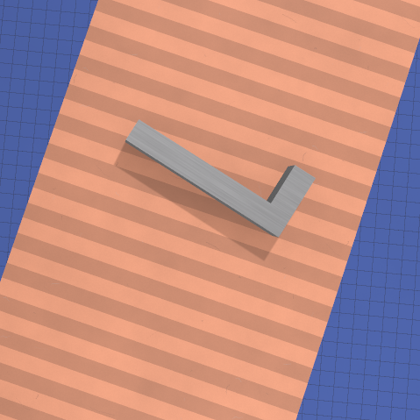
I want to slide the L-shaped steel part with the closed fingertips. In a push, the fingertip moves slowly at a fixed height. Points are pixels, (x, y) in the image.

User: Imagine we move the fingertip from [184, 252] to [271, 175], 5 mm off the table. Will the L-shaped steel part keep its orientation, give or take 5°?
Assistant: No.
